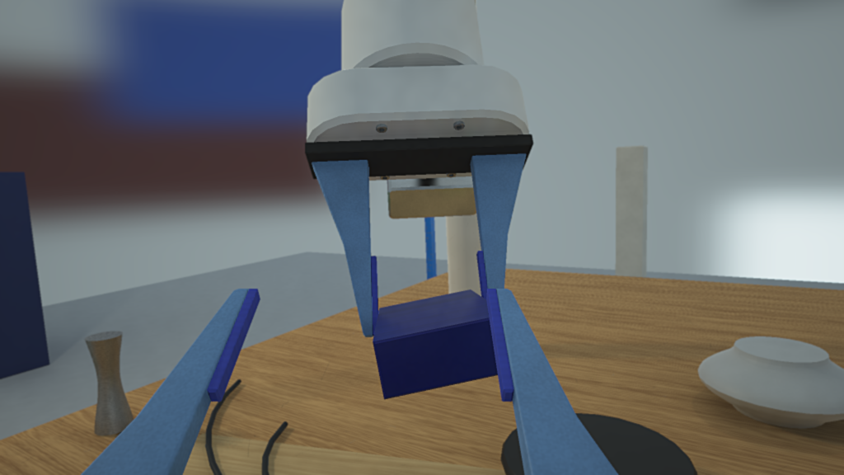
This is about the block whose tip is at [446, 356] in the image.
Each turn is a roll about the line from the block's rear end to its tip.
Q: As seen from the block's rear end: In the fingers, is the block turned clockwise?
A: Yes
